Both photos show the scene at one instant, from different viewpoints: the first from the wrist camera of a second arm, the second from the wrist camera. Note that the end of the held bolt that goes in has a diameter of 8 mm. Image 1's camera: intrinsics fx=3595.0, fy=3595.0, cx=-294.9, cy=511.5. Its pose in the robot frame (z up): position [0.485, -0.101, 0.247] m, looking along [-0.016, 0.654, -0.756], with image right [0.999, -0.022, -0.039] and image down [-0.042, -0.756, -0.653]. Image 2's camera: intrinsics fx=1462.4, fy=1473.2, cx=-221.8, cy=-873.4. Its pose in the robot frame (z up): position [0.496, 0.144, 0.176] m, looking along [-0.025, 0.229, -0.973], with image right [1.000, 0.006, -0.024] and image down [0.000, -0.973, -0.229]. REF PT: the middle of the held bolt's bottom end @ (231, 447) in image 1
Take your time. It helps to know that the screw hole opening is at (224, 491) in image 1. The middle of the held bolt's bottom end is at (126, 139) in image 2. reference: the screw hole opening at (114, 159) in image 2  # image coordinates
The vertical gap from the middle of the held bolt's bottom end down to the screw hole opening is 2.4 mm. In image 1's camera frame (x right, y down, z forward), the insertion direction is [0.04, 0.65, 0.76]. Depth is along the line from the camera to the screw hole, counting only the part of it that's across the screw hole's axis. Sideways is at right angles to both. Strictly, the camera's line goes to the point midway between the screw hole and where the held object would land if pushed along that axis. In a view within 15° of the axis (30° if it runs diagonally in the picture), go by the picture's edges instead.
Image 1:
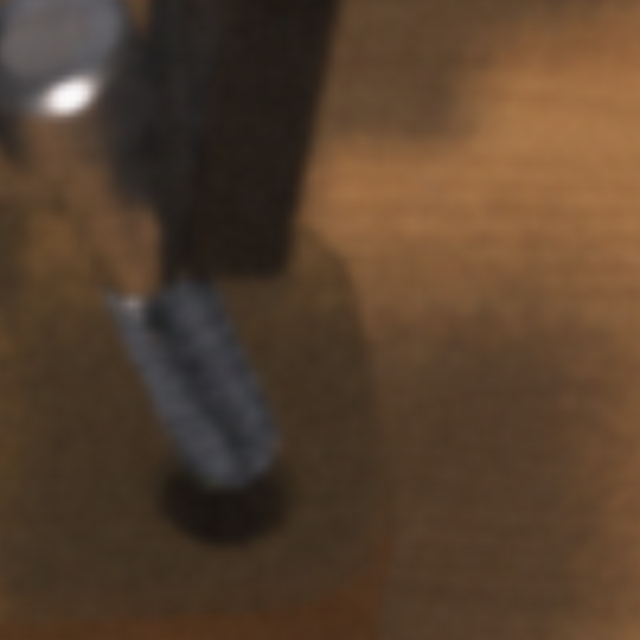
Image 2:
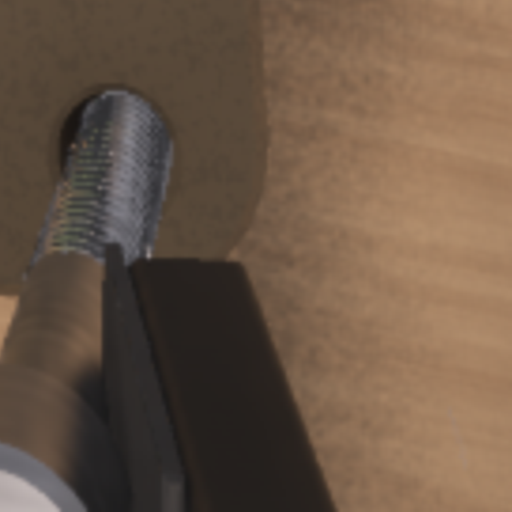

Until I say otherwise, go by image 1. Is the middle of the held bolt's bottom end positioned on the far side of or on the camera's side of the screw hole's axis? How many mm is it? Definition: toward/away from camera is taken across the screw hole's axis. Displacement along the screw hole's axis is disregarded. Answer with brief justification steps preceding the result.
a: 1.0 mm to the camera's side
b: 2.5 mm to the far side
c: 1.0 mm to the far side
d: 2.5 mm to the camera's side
Image 1: tip at (231, 447), screw hole at (224, 491)
Image 2: tip at (126, 139), screw hole at (114, 159)
Let g be the gap along the axis, d the offset away from image 1's camera, and s the offset to the right in image 1
s ≈ 0.1 mm
In image 1 it looks 3.5 mm out along the axis: 0.66 g + 0.75 d = 3.5
In image 2 it looks -0.8 mm out along the axis: 0.4 g - 0.75 d + 0.53 s = -0.8
Solving: g = 2.5 mm, d = 2.5 mm
Answer: b
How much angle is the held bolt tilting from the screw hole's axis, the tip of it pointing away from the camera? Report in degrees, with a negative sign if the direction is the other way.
+8
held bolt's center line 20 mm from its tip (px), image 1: (162, 296)
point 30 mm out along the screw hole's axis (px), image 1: (253, 221)
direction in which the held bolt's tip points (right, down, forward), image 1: [0.37, 0.55, 0.75]
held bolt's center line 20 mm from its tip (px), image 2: (88, 272)
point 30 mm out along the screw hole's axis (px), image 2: (203, 362)
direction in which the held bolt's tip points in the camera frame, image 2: [0.36, 0.15, 0.92]
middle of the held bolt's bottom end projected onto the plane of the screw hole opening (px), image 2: (120, 127)
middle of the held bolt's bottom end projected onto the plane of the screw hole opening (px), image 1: (228, 467)
